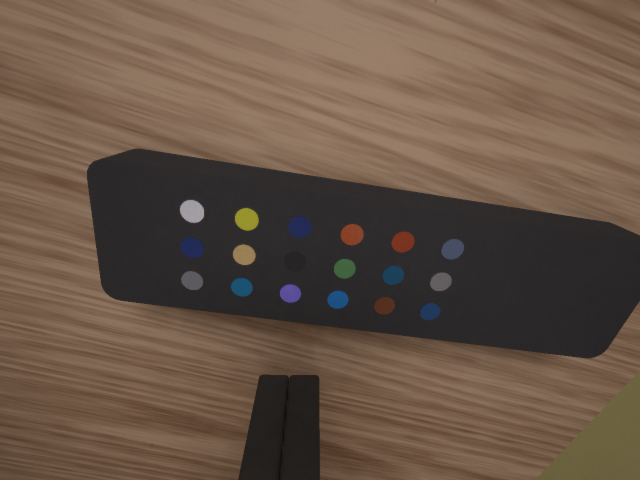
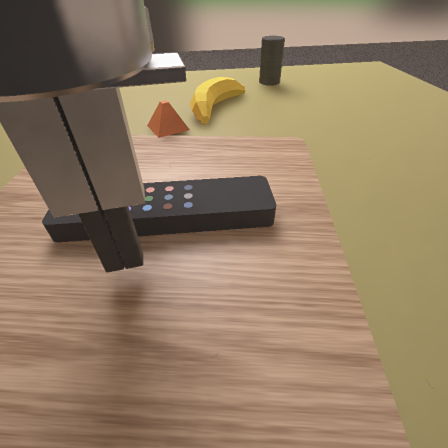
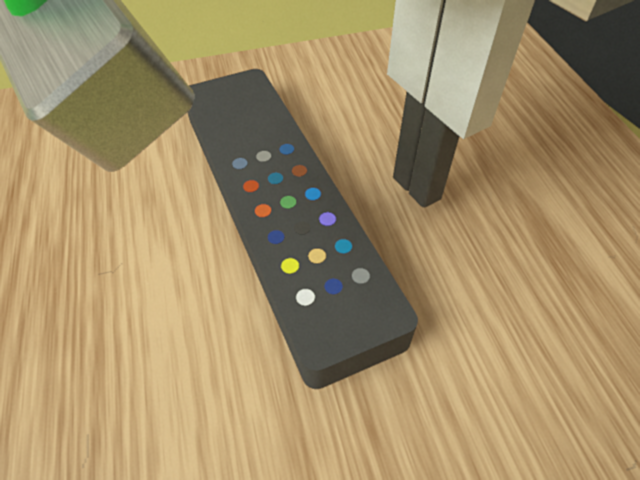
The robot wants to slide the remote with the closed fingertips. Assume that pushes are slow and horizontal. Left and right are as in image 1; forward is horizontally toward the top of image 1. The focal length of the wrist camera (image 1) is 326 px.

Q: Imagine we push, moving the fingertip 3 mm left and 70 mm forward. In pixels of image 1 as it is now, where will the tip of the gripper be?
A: (271, 228)

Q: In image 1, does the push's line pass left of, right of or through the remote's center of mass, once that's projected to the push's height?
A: Left of it

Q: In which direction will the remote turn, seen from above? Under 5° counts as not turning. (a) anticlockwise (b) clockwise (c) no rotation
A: b
